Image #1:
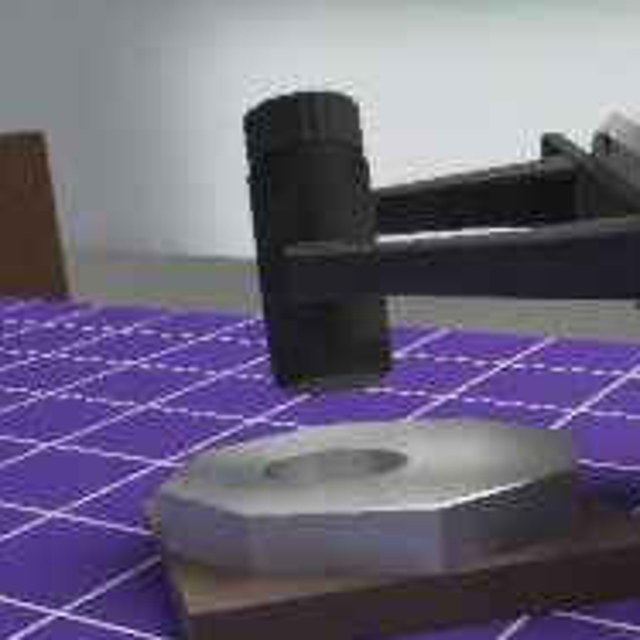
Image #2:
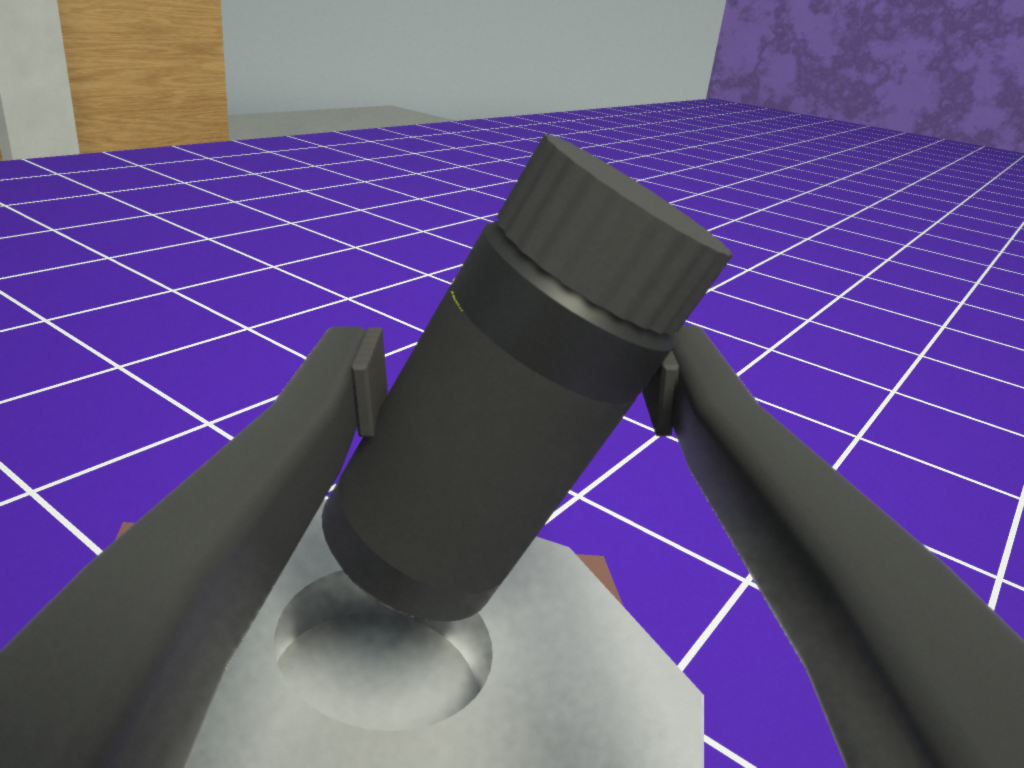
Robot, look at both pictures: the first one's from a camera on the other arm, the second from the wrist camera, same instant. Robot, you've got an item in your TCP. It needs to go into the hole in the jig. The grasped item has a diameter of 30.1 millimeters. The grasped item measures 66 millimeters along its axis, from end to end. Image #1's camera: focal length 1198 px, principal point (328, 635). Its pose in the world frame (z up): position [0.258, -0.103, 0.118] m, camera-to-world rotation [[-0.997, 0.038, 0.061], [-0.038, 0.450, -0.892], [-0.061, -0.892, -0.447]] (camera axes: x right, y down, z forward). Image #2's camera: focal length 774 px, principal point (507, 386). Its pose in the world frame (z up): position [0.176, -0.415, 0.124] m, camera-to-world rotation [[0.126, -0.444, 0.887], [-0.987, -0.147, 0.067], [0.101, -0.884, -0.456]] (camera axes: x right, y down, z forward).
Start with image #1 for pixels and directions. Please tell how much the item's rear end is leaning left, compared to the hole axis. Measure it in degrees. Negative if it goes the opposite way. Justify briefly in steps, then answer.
Leading end at (334, 384)
50 mm back along its center line: (309, 181)
If it were straight, that would be at (315, 168)
The difference has a component of 7.8 px left
At about 4.2 px/mm, that's 7.8 / 4.2 = 1.9 mm
Its rear end leans asin(1.9 / 50) = 2° that way, so its leading end points right
Answer: 2
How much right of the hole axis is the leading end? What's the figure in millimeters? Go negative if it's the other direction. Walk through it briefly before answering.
Leading end at (334, 384), hole at (335, 464)
Gap along the axis ≈ 19.9 mm
Pushed straight in, it lands at (341, 464)
Its miss has a component of 6.1 px right
Scale that way ≈ 3.98 px/mm
Offset = 6.1 / 3.98 = 1.5 mm
Answer: 1.5
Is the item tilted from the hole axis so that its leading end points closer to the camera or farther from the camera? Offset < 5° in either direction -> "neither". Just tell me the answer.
closer
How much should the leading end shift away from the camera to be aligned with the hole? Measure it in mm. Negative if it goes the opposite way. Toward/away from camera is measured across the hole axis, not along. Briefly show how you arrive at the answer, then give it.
Image #1: leading end at (334, 384), hole at (335, 464)
Image #2: leading end at (404, 554), hole at (386, 638)
Let g be the gap along the axis, d the offset away from image #1's camera, and s the offset to the right in image #1
s ≈ 1.5 mm
In image #1 it looks 19.5 mm out along the axis: 0.98 g + 0.21 d = 19.5
In image #2 it looks 0.3 mm across the axis (right is positive): 1.0 d - 0.06 s = 0.3
Solving: g = 19.8 mm, d = 0.4 mm
Answer: -0.4
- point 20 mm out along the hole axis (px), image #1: (328, 385)
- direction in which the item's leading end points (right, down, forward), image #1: [0.12, 0.99, 0.04]
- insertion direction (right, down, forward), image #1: [0.09, 0.93, 0.34]
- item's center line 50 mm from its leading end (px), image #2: (572, 297)
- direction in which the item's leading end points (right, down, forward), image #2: [-0.50, 0.78, 0.37]
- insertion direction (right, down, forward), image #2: [-0.21, 0.88, 0.43]
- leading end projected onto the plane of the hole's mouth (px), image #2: (386, 645)
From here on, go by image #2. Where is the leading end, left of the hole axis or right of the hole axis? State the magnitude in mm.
right, 0.3 mm
